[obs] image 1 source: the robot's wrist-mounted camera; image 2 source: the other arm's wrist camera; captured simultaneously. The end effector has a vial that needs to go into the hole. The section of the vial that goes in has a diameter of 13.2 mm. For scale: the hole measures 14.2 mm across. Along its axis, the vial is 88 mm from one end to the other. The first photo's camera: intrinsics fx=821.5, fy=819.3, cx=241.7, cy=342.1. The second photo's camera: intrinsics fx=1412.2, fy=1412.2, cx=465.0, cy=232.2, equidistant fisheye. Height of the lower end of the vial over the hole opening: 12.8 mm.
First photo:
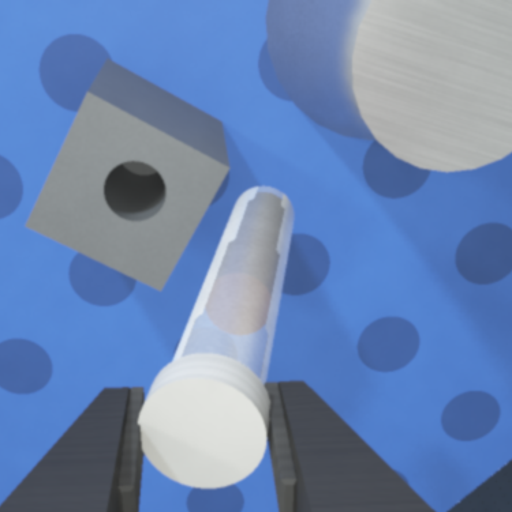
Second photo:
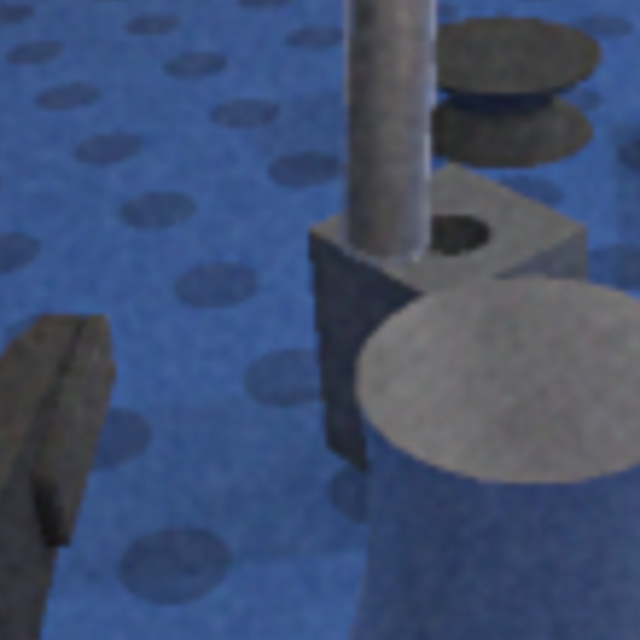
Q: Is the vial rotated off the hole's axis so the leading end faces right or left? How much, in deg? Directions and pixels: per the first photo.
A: Right, 10°
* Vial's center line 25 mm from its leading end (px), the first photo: (252, 254)
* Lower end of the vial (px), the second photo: (382, 250)
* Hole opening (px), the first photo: (135, 191)
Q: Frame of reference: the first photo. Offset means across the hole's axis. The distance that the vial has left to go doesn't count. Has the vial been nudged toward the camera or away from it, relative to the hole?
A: Away from it
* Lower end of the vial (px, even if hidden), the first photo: (264, 214)
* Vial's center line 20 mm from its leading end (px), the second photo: (386, 123)
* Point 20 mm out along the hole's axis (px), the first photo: (129, 219)
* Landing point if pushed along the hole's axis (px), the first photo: (259, 197)
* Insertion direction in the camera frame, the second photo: [0.01, 0.87, 0.50]
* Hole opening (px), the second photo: (451, 233)
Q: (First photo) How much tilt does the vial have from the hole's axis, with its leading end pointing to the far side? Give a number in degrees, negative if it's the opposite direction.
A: 1
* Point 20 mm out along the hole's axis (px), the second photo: (449, 129)
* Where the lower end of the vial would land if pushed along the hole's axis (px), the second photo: (386, 320)
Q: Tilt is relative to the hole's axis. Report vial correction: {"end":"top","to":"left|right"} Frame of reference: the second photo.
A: {"end":"top","to":"left"}
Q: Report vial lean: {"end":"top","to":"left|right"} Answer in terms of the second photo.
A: {"end":"top","to":"right"}
